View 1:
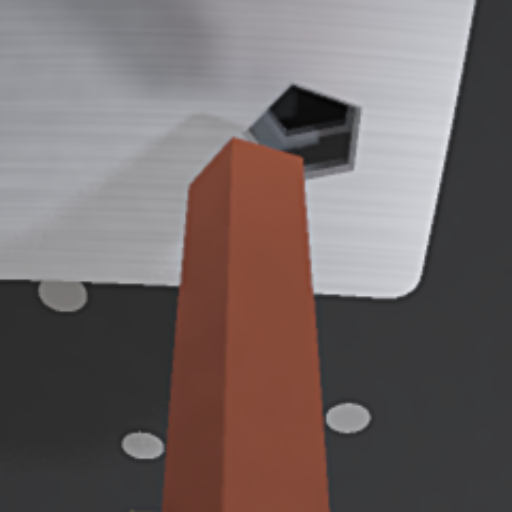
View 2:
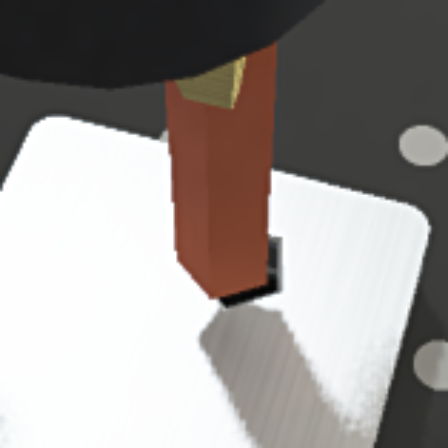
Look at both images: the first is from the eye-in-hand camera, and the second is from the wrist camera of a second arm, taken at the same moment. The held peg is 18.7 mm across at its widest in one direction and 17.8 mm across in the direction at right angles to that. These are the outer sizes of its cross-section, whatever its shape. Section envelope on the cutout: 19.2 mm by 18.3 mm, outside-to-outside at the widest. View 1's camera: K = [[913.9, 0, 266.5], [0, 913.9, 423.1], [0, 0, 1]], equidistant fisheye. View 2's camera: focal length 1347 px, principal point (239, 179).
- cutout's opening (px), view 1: (305, 135)
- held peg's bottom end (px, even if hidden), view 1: (250, 182)
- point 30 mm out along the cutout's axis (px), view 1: (305, 239)
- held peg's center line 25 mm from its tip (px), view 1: (250, 282)
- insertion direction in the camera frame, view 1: [0.03, -0.76, 0.65]
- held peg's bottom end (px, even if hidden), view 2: (225, 262)
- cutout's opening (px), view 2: (239, 265)
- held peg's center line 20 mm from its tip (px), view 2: (225, 205)
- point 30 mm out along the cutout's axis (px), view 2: (239, 188)
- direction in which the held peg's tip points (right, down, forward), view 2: [-0.01, 0.58, 0.81]
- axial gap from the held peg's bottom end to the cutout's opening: 16 mm
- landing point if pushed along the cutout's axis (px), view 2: (226, 300)
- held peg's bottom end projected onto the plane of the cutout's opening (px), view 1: (254, 131)
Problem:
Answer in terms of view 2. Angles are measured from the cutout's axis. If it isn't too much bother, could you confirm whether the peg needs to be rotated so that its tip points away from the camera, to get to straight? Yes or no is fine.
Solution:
Yes
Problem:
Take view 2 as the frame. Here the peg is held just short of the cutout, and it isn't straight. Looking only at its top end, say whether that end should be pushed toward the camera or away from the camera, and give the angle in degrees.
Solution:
Toward the camera, 2°
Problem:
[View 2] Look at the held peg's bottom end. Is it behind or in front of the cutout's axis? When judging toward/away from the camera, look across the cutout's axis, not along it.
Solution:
in front
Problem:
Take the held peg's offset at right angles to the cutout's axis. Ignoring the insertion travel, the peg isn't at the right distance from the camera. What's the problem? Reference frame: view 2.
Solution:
It's too close to the camera.
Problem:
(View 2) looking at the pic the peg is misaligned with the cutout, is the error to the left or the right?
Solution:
to the left
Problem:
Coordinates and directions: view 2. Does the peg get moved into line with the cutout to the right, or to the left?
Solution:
right
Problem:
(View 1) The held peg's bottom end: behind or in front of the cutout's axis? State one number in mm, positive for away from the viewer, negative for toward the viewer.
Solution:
0
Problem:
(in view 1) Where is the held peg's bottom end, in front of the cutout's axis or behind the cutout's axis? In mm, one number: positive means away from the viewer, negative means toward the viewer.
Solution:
0
